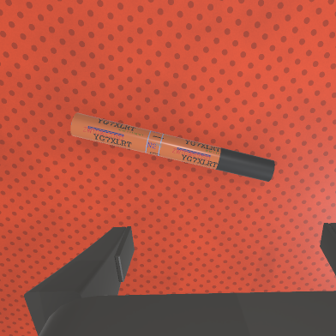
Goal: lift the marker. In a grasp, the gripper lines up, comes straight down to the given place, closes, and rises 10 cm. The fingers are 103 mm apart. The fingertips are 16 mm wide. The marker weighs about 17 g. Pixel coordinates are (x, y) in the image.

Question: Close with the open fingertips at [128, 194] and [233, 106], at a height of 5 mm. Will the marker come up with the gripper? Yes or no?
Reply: Yes
